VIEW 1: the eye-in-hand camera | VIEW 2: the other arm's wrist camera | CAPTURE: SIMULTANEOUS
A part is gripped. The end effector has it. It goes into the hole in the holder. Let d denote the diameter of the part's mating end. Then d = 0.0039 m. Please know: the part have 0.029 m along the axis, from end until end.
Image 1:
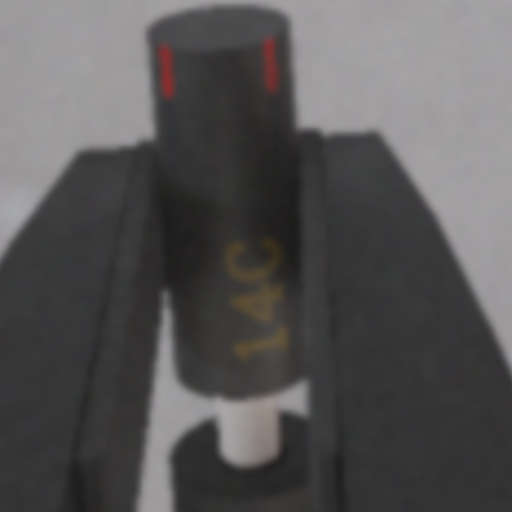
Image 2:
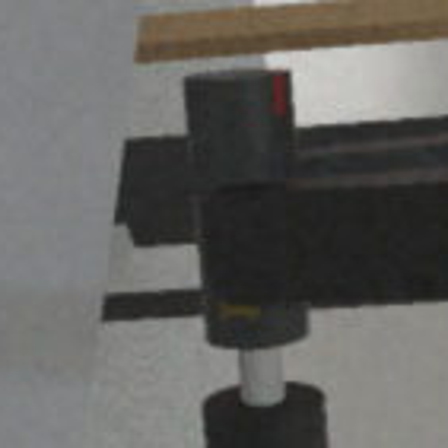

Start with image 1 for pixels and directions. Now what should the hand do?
It's lined up and straight, so push it straight in.
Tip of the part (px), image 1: [250, 450]
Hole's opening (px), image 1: [252, 452]
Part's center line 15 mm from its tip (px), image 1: [234, 235]
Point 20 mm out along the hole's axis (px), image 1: [230, 165]
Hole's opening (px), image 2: [263, 400]
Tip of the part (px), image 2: [263, 399]
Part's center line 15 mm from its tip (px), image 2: [250, 237]
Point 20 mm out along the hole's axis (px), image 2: [246, 182]
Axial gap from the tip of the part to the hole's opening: 0.2 mm
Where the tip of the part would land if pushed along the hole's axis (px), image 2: [263, 400]
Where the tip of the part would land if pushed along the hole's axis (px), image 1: [251, 452]
